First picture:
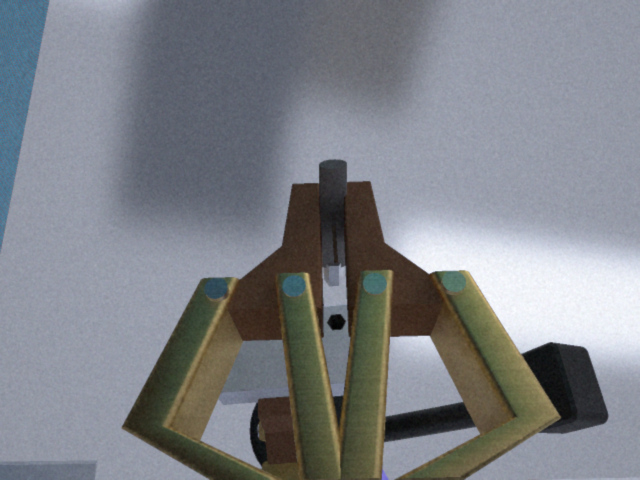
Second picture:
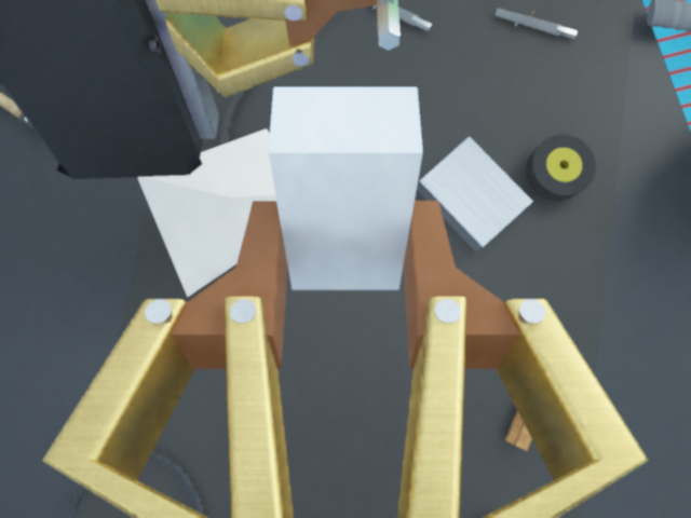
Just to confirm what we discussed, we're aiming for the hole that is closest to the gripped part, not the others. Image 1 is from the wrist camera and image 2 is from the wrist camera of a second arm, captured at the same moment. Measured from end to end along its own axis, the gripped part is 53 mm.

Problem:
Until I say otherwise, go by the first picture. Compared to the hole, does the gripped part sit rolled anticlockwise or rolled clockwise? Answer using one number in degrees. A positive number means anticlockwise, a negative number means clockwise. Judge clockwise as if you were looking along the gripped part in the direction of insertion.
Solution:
-1
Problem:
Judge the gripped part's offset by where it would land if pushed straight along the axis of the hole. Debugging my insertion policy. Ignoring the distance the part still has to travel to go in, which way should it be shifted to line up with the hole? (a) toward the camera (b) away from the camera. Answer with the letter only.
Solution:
a
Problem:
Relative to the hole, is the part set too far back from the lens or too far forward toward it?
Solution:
Too far back from the lens, 2.9 mm.
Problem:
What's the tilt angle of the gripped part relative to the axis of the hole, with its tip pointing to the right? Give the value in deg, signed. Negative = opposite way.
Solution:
-1
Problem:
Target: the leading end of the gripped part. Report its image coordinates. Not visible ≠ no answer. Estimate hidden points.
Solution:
(333, 279)
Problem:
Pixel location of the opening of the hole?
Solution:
(336, 322)
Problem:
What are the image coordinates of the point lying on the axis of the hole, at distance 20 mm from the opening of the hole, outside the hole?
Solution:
(335, 297)
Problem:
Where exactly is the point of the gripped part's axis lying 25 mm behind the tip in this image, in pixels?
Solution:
(333, 235)
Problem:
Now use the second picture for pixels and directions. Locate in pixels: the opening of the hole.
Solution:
(379, 128)
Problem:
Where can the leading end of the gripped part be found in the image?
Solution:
(388, 40)
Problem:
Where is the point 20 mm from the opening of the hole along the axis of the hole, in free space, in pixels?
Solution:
(376, 59)
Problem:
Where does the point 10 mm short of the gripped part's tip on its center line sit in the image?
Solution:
(387, 11)
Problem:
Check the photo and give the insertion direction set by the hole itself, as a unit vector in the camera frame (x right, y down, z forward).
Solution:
[0.00, 0.87, -0.50]
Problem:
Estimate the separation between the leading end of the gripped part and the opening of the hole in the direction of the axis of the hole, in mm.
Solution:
26.4
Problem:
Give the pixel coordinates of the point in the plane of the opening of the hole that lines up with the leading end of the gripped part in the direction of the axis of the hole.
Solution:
(393, 129)
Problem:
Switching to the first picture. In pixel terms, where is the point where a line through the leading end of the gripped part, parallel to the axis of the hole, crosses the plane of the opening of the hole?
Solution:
(334, 313)
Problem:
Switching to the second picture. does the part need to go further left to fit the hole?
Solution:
yes
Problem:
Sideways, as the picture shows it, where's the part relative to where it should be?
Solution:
Too far right
